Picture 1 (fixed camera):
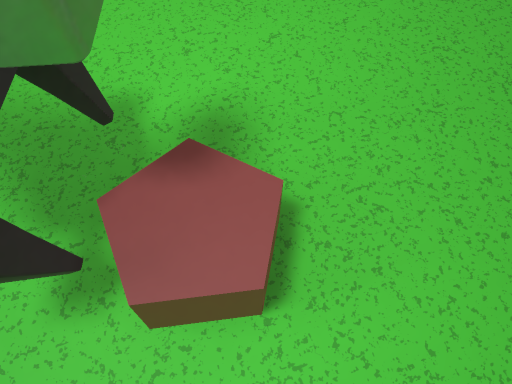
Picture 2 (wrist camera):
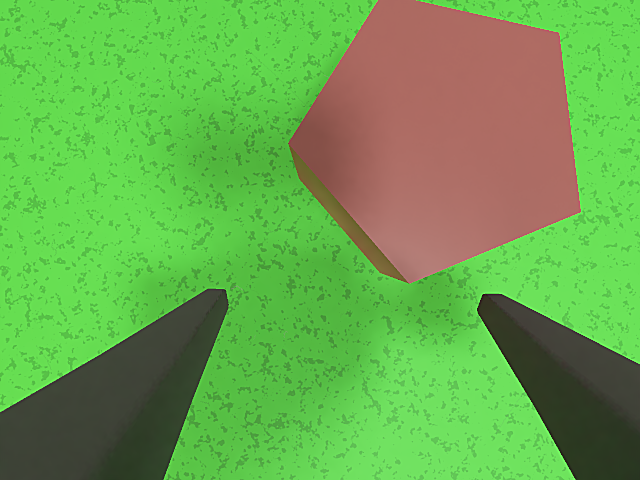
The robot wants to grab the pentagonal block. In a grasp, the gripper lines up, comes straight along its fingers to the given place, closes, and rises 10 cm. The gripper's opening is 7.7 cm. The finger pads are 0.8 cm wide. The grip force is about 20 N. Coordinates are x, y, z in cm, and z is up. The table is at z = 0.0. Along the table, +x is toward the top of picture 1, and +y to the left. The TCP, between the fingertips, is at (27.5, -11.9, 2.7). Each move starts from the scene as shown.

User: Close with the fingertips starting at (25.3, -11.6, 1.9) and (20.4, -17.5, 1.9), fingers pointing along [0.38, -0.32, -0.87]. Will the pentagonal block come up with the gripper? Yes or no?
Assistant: No

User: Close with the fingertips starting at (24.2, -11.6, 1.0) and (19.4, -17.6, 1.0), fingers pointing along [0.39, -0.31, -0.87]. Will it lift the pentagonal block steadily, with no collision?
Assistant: No

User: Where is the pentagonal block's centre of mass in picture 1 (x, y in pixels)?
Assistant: (197, 234)

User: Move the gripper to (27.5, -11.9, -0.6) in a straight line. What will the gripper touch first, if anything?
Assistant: The table

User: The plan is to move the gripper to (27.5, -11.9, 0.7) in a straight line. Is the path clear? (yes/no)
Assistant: yes

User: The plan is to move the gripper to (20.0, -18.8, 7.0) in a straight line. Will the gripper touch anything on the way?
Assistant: No.

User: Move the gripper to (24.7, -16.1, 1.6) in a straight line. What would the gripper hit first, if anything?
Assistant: The pentagonal block
